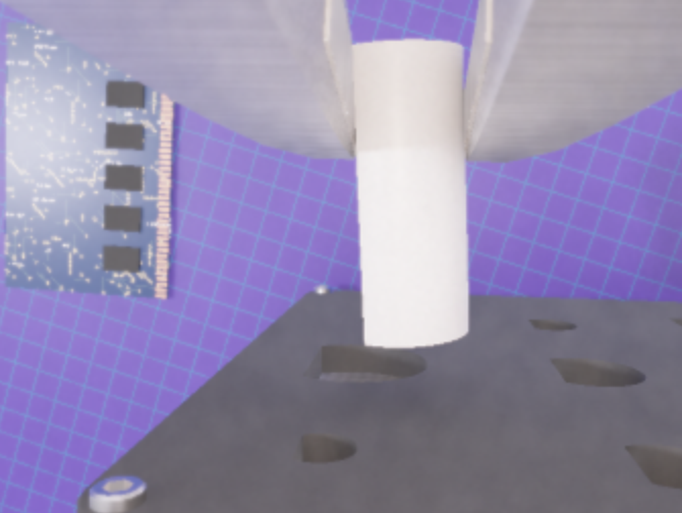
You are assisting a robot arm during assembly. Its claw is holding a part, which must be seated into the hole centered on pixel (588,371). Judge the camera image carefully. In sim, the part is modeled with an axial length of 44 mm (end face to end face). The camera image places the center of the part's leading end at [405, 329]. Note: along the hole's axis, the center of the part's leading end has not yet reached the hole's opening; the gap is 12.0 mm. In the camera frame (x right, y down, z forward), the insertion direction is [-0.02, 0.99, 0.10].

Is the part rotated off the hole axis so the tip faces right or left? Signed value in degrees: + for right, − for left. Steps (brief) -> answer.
Tip at [405, 329]
30 mm back along its center line: [398, 144]
If it were straight, that would be at [410, 144]
The difference has a component of 10.1 px left
At about 6.25 px/mm, that's 10.1 / 6.25 = 1.6 mm
Its rear end leans asin(1.6 / 30) = 3° that way, so its tip points right
Answer: 3
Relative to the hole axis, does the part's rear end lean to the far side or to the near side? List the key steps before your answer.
Tip at [405, 329]
30 mm back along its center line: [398, 144]
If it were straight, that would be at [410, 144]
The difference has a component of 1.7 px to the near side
At about 1.04 px/mm, that's 1.7 / 1.04 = 1.6 mm
Its rear end leans asin(1.6 / 30) = 3° that way, so its tip points to the far side
Answer: Near side
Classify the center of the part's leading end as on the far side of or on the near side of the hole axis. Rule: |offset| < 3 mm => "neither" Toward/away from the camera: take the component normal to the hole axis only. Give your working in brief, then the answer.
Tip at [405, 329], hole at [588, 371]
Gap along the axis ≈ 12.0 mm
Pushed straight in, it lands at [403, 401]
Its miss has a component of 43.7 px to the near side
Scale that way ≈ 1.54 px/mm
Offset = 43.7 / 1.54 = 28.4 mm
Answer: Near side
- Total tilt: 4 degrees
